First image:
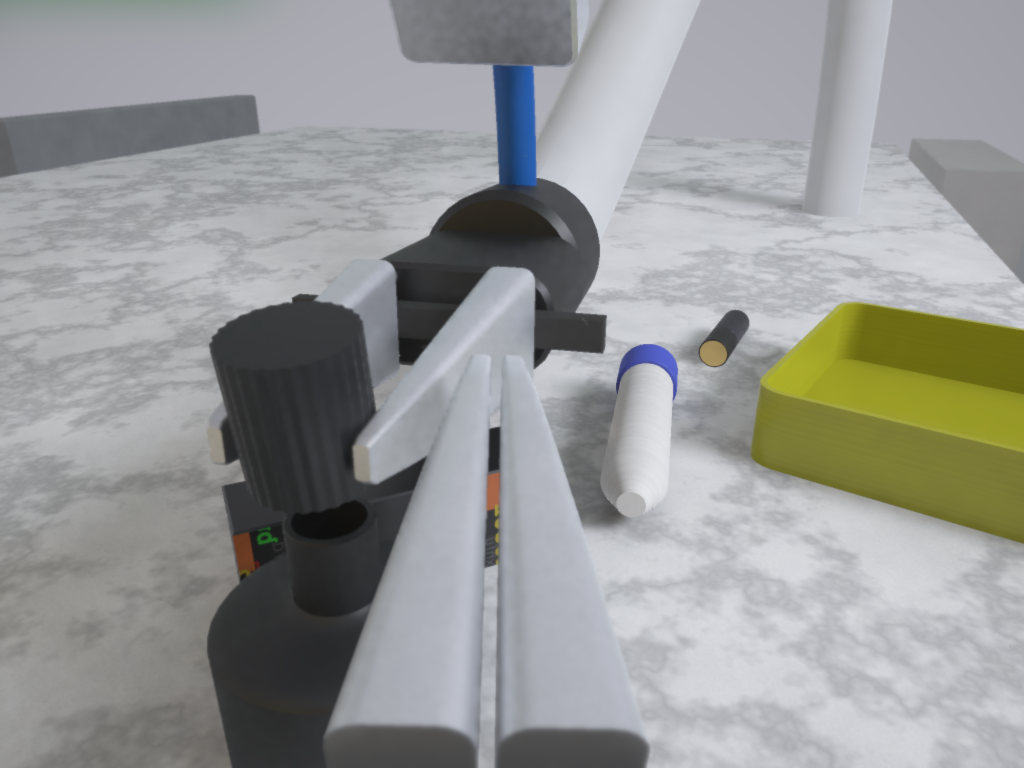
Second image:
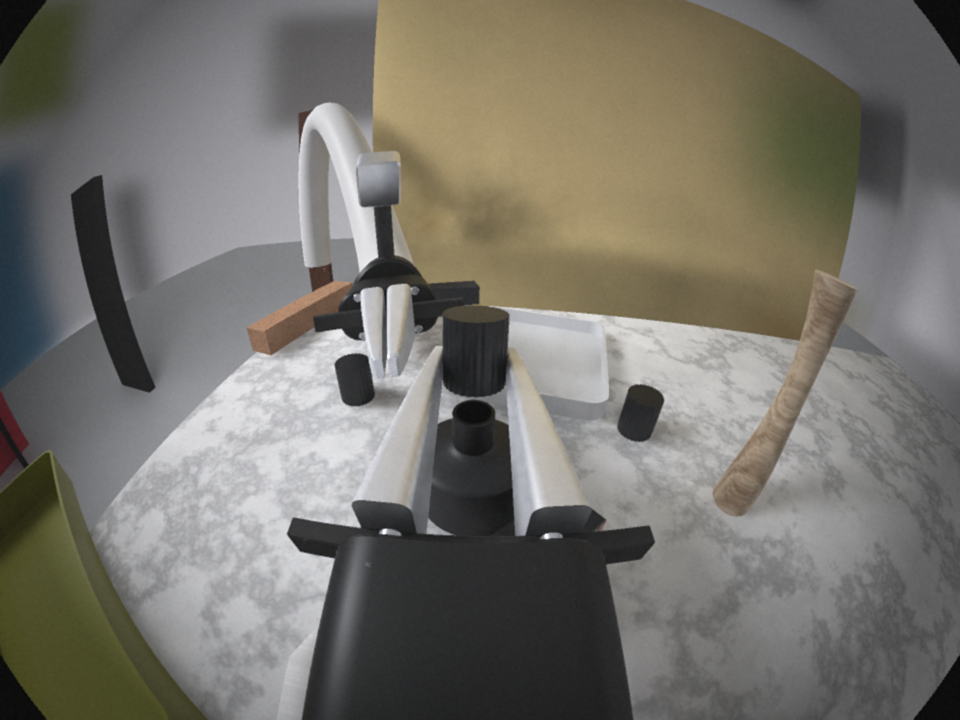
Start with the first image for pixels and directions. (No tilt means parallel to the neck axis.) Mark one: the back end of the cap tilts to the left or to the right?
left

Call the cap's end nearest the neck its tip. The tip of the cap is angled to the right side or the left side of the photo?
It is angled to the right side.

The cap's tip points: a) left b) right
b

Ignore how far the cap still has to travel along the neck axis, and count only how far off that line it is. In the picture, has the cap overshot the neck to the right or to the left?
It has overshot to the left.

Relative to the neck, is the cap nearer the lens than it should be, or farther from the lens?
Nearer

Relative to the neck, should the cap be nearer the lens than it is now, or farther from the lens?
Farther

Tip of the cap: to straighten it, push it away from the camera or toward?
Toward

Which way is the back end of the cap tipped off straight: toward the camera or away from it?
The back end is tipped toward the camera.

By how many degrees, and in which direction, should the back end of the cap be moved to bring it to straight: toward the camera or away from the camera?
7°, away from the camera
